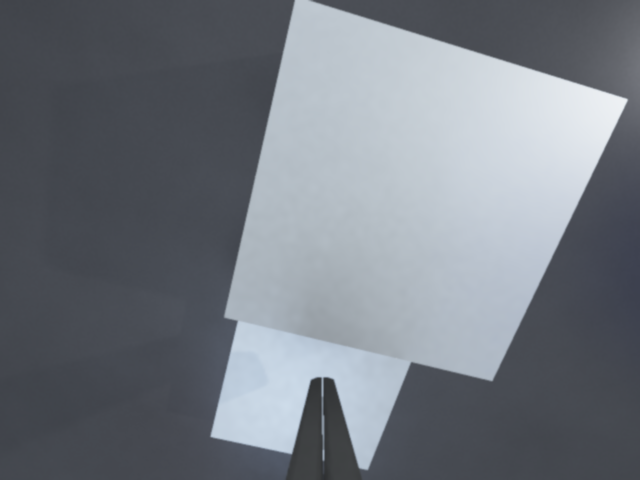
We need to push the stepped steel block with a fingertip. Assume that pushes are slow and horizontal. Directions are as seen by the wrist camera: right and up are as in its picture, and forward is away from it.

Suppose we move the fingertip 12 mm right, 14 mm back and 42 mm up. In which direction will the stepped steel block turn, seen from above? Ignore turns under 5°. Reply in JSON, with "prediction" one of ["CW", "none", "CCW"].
{"prediction": "none"}

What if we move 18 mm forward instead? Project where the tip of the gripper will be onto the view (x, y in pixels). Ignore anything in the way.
(322, 368)

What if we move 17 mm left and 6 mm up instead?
(258, 367)
